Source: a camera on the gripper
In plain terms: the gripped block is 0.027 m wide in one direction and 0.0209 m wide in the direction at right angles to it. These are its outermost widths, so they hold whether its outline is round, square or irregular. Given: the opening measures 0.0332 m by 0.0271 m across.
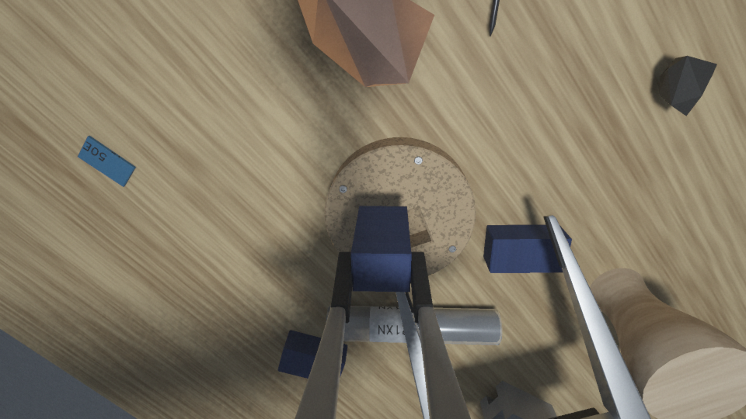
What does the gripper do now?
Twist the gripped block 22.0° counterclockwise, as seen from its rear end. Shift the gripped block 11.4 mm right and 23.9 mm away from the camera. Then push it straight in.
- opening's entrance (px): (401, 233)
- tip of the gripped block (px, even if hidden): (383, 222)
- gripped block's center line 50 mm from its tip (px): (381, 271)
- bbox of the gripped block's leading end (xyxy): [360, 206, 405, 236]
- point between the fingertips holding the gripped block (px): (381, 260)
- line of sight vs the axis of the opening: 28.7°
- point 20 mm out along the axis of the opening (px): (402, 248)
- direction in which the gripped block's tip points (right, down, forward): [0.04, -0.43, 0.90]
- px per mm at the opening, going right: 1.5
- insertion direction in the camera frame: [0.05, -0.42, 0.91]
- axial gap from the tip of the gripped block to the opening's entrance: 29.8 mm
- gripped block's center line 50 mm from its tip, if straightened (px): (380, 271)
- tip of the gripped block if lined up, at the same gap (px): (402, 257)
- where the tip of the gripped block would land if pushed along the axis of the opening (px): (384, 201)
